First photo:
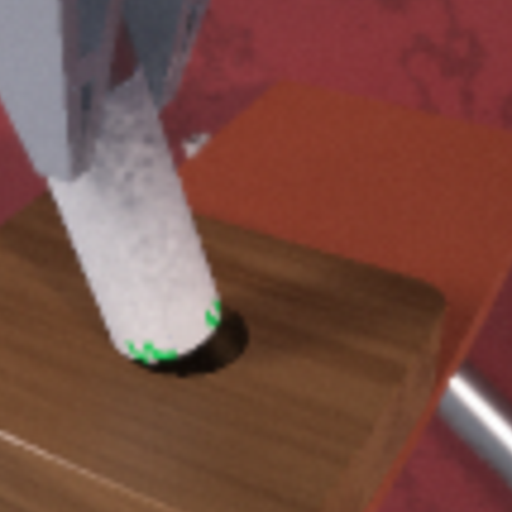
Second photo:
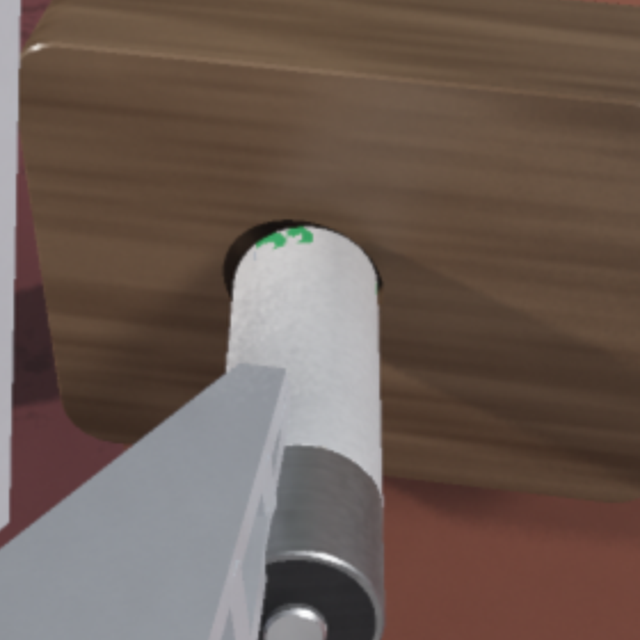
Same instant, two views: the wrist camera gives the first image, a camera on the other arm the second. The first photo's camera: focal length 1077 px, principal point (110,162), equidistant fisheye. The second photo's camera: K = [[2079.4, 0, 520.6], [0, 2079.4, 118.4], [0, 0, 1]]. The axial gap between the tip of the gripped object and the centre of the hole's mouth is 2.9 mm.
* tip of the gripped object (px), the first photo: (167,323)
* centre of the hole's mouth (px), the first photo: (183,334)
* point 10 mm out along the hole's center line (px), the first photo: (183,271)
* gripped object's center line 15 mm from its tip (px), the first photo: (132,229)
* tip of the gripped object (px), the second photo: (305,286)
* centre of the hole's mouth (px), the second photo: (303,283)
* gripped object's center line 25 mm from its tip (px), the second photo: (301,436)
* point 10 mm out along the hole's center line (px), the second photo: (280,350)
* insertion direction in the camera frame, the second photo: [0.14, -0.59, 0.80]
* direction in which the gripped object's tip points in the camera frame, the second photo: [-0.07, -0.47, 0.88]
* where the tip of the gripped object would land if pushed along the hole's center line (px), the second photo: (312,267)
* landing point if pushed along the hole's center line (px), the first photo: (167,342)

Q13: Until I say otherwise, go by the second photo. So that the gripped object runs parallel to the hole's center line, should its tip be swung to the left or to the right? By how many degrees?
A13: right, 9.1°

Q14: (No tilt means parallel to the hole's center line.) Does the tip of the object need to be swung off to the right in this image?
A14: Yes.

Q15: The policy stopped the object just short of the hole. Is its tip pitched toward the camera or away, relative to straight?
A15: Its tip is pitched away from the camera.

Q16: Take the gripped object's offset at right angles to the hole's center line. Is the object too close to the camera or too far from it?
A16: Too close

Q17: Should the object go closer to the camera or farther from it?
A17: Farther
